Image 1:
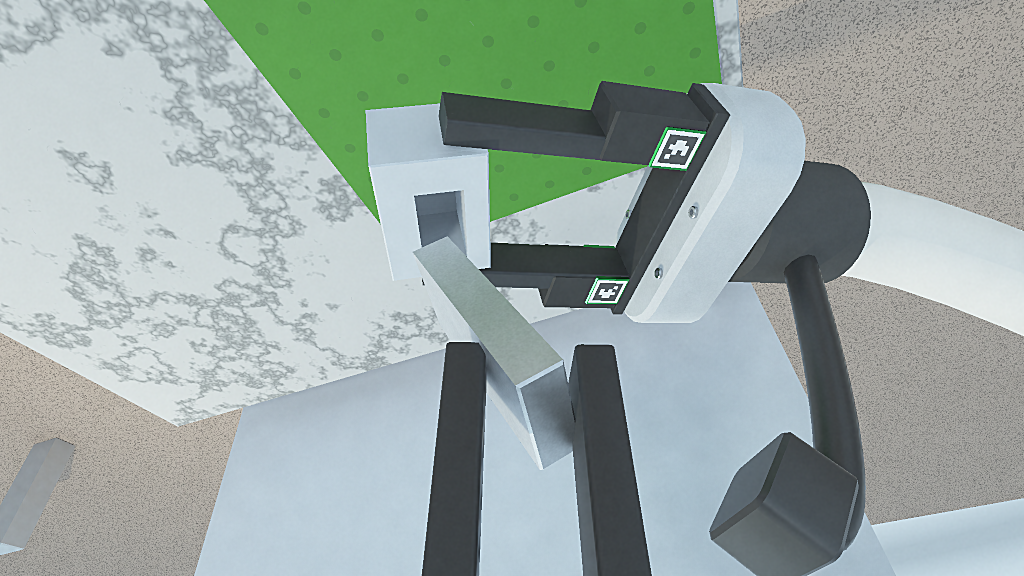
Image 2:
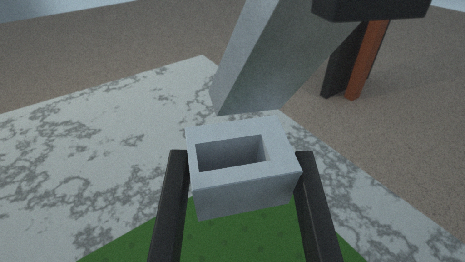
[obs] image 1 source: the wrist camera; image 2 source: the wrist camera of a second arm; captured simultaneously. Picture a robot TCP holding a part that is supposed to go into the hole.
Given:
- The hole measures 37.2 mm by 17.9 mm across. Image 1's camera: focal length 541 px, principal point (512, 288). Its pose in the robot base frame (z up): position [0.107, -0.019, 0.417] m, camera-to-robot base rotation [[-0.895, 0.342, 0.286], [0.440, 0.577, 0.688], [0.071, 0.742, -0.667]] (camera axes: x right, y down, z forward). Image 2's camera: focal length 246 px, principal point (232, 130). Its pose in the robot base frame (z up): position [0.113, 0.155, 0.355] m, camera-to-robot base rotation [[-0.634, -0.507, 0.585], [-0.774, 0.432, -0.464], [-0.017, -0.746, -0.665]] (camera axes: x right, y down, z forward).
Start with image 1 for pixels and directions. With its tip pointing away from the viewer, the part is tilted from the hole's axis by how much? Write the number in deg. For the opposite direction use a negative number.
14

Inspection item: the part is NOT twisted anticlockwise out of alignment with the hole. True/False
False

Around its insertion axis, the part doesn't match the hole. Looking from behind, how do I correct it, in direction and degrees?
Clockwise by 9°
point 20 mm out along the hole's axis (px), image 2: (233, 126)
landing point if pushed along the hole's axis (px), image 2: (241, 145)
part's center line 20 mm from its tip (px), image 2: (264, 72)

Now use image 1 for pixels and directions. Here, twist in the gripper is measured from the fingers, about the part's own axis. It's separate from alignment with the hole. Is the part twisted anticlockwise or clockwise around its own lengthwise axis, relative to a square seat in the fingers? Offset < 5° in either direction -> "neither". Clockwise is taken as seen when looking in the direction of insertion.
anticlockwise
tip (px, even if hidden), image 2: (245, 101)
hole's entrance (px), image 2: (232, 152)
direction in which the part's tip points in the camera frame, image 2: [-0.32, 0.45, 0.83]
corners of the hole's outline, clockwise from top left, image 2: (194, 144), (261, 134), (270, 160), (199, 172)
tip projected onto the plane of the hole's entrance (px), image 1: (432, 221)

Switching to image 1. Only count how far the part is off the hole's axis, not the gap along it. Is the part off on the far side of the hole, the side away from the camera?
No
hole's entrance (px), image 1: (443, 232)

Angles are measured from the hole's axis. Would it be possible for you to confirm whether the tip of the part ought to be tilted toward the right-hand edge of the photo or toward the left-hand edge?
It ought to be tilted toward the right-hand edge.

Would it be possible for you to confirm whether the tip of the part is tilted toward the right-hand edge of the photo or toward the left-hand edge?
It is tilted toward the left-hand edge.
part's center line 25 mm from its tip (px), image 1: (472, 319)
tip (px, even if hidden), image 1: (443, 282)

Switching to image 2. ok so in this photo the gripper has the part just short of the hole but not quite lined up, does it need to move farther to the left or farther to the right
farther to the left

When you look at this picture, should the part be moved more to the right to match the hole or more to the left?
left
